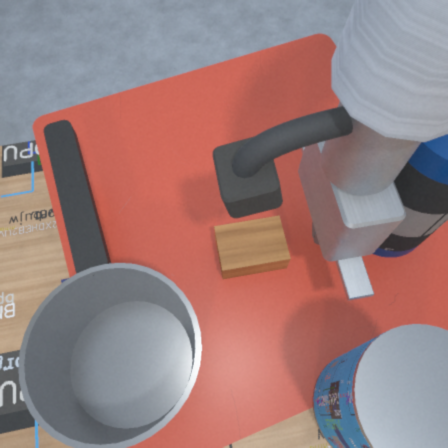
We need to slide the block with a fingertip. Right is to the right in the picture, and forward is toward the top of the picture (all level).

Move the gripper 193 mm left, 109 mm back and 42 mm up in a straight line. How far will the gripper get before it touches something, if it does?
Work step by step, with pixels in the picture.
Path of the gripper's tip: (318, 238) to (44, 372)
Height above the table: 8 mm to 50 mm
After 28 mm, a finger hits the block at (289, 257).
Answer: About 28 mm
